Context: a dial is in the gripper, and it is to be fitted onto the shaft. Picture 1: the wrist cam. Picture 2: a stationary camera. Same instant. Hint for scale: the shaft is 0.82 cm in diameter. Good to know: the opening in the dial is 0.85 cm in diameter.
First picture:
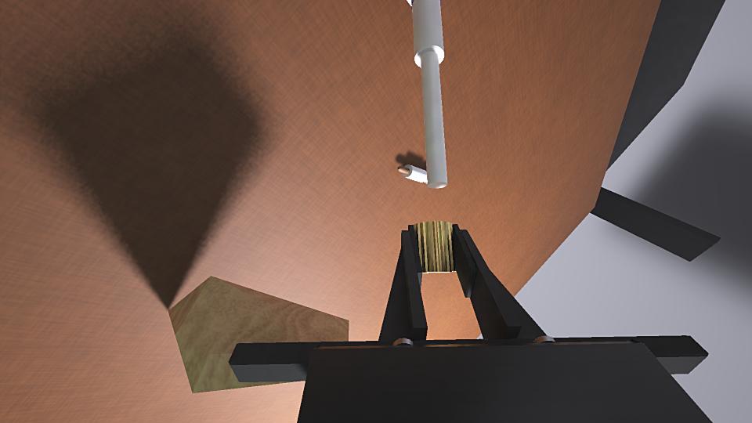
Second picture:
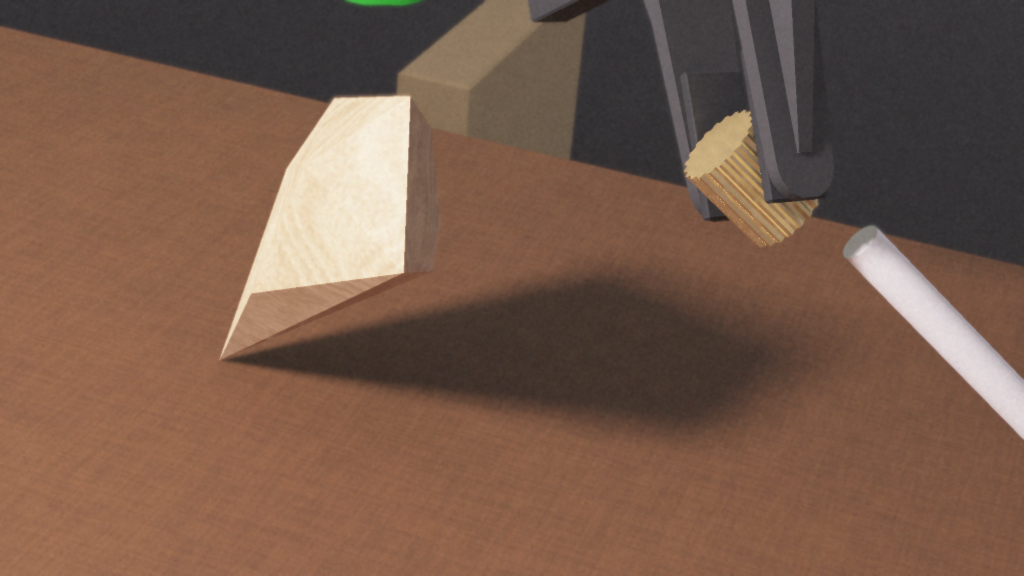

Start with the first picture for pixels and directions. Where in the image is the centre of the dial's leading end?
[431, 224]

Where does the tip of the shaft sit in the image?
[437, 185]

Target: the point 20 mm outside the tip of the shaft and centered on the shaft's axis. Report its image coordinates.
[440, 233]

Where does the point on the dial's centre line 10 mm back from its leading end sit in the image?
[433, 248]

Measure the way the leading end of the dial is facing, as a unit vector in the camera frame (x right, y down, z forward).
[-0.03, -0.98, 0.19]

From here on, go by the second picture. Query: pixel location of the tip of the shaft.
[860, 241]

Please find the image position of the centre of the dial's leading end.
[787, 213]

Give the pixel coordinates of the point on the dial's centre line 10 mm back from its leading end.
[752, 178]

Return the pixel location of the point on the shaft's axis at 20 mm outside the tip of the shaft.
[792, 172]

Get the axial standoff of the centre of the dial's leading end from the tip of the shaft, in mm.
15

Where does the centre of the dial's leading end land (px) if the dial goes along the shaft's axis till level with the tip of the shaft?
[839, 266]

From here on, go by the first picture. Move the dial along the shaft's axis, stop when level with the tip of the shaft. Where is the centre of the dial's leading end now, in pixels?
[429, 189]

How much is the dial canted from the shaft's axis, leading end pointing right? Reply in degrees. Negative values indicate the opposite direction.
0

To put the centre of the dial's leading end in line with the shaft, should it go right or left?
right

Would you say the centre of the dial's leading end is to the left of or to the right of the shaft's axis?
left

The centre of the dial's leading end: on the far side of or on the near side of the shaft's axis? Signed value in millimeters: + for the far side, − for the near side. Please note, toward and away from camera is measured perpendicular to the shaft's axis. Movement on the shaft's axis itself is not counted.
5

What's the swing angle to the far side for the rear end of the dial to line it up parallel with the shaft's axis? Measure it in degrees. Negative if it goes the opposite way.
-1
